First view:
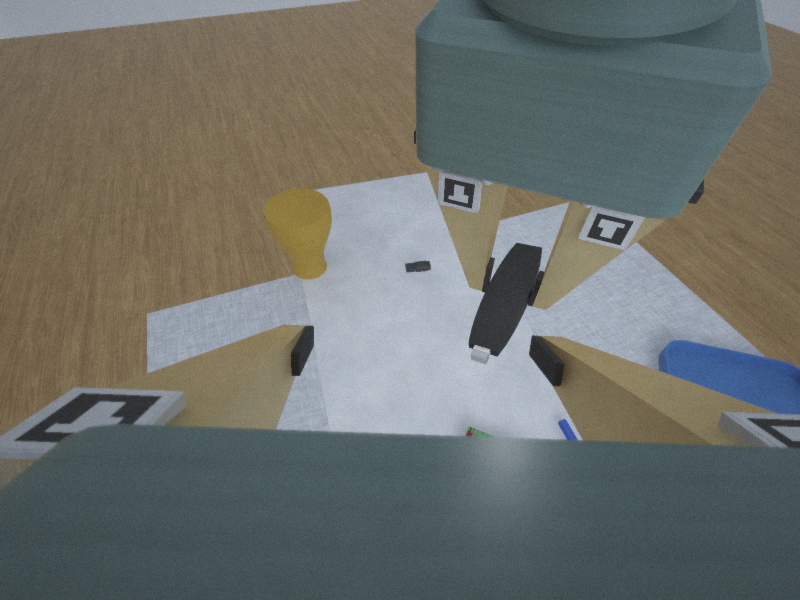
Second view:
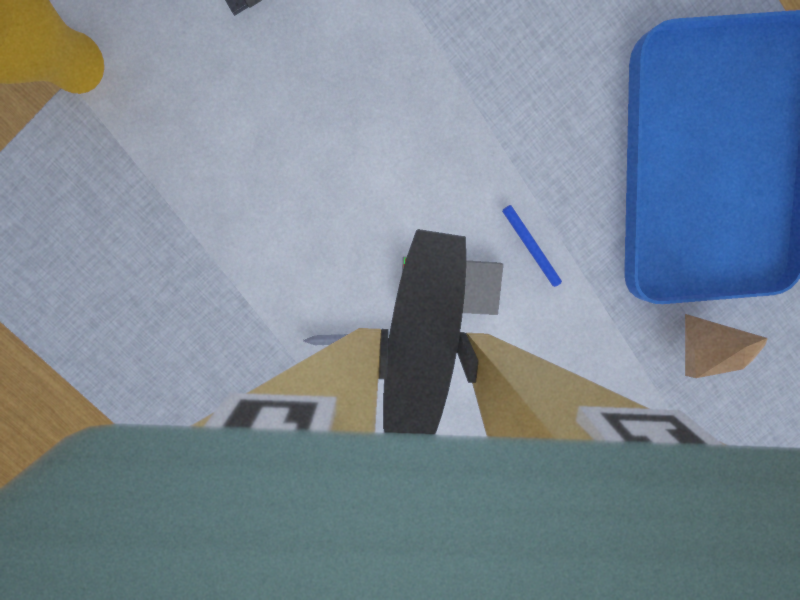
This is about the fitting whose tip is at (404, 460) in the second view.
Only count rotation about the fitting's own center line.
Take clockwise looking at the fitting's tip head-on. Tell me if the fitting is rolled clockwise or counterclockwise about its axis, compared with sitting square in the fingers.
Counterclockwise
